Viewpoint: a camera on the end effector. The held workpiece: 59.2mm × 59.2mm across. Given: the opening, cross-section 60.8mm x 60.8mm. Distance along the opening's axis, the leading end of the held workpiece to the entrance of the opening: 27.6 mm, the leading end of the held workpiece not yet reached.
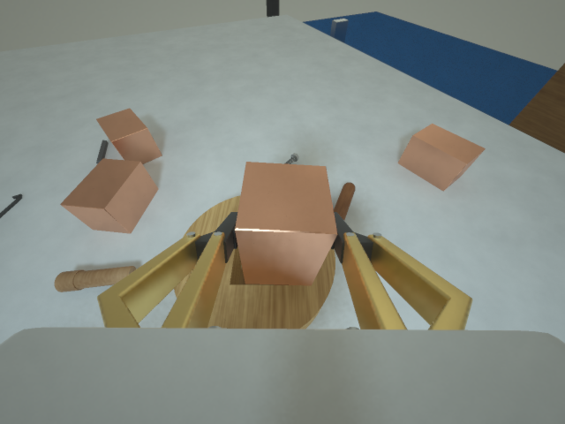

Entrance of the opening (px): (261, 257)
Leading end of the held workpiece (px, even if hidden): (279, 254)
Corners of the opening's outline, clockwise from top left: (237, 233), (288, 234), (288, 285), (229, 284)
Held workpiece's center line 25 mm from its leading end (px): (280, 242)
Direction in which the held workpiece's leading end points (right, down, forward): [-0.07, 0.61, 0.79]
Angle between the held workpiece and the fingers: 57°
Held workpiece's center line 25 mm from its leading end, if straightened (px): (278, 242)

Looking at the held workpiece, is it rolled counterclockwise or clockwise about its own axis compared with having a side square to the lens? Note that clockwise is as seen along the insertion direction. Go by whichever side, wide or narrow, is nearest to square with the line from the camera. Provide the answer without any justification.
Counterclockwise

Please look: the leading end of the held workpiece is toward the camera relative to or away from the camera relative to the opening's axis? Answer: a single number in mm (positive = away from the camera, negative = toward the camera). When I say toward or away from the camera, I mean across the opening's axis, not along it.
-12.8

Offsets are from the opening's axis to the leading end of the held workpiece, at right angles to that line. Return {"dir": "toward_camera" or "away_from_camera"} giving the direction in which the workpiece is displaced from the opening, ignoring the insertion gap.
{"dir": "toward_camera"}

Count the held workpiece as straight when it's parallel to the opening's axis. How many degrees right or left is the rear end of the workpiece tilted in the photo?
4° right.

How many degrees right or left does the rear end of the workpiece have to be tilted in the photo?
4° left.

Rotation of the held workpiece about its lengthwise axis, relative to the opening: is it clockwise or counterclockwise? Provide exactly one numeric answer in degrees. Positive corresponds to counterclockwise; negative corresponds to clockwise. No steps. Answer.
0
